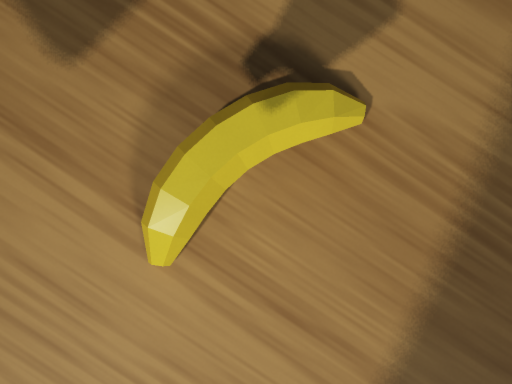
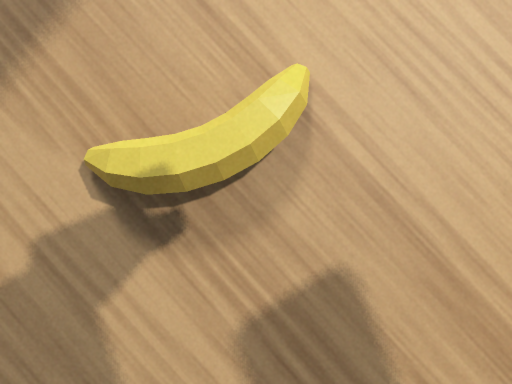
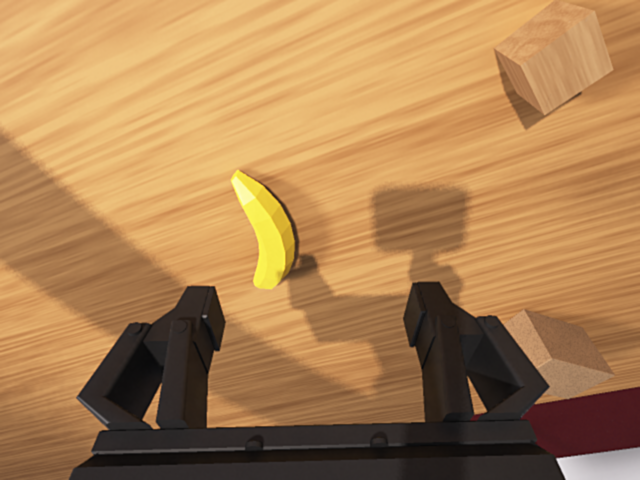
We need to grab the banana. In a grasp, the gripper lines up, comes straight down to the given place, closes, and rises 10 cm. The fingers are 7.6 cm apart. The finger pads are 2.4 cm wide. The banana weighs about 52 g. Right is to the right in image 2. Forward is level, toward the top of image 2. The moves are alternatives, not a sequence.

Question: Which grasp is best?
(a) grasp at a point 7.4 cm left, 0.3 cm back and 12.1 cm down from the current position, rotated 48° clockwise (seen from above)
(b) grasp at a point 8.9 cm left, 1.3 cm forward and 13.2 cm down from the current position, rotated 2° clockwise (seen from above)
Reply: (b)

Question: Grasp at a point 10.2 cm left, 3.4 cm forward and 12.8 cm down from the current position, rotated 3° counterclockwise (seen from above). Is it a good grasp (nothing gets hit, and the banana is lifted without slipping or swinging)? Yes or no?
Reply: No

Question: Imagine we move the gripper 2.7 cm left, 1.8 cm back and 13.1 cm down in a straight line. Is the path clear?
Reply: No
